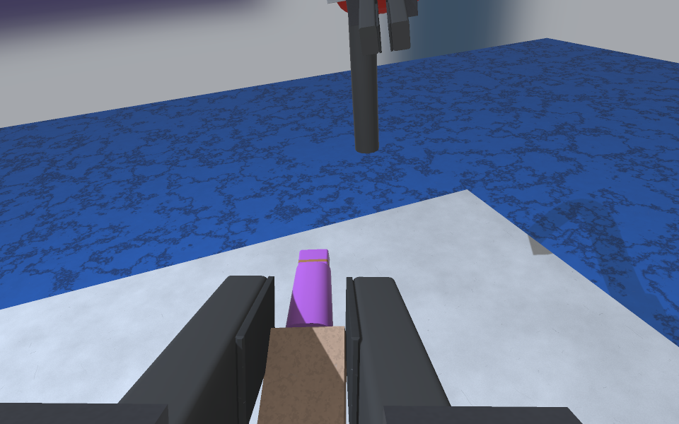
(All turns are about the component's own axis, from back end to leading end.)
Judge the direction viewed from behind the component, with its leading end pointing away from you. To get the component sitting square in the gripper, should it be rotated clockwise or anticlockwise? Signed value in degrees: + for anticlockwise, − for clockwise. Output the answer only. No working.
-6

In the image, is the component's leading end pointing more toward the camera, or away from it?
Away
